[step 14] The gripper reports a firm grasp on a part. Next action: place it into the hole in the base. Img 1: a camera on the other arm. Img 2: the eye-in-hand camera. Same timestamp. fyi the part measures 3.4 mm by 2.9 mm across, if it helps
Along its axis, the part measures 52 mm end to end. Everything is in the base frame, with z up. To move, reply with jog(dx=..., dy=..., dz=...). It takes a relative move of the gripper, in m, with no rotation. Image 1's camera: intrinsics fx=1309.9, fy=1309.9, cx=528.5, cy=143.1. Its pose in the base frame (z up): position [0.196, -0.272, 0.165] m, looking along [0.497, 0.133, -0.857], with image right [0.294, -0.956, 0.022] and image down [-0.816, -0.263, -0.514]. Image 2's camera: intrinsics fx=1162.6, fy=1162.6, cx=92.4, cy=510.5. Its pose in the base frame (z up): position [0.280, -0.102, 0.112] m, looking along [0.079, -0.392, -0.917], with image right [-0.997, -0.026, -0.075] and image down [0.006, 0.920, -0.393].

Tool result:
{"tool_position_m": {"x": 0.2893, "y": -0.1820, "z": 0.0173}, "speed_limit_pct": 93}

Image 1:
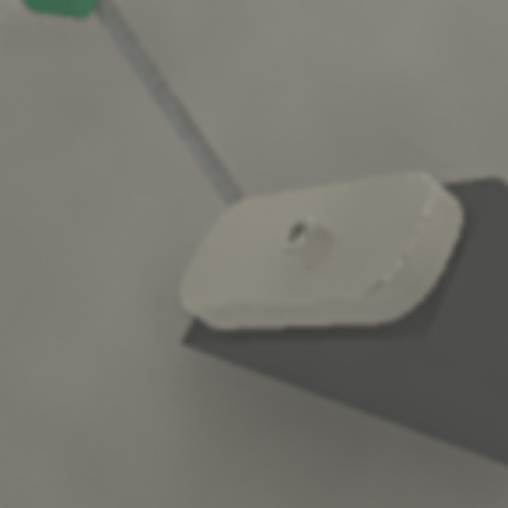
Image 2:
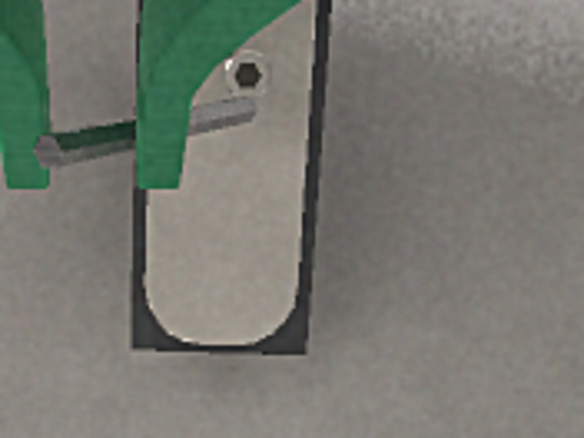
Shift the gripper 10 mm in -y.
jog(dx=0.0000, dy=-0.0100, dz=0.0000)
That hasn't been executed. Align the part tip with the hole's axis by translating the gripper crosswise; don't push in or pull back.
jog(dx=-0.0003, dy=-0.0031, dz=0.0029)
